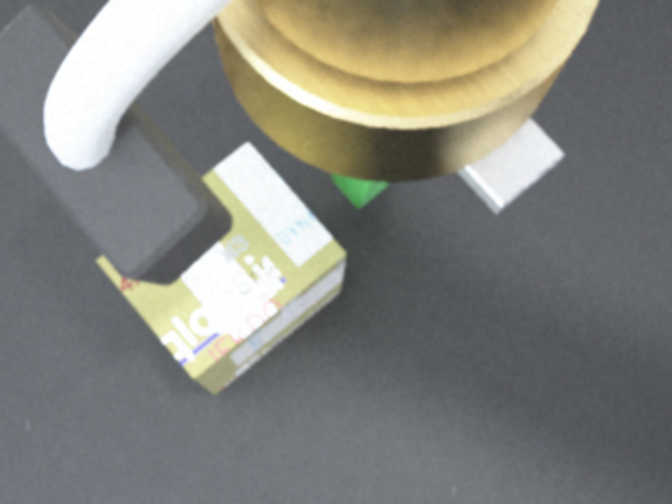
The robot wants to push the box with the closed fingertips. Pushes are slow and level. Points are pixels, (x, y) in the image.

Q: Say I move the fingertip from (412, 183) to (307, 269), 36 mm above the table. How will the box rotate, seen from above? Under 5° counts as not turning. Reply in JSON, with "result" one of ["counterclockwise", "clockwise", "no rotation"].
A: {"result": "clockwise"}
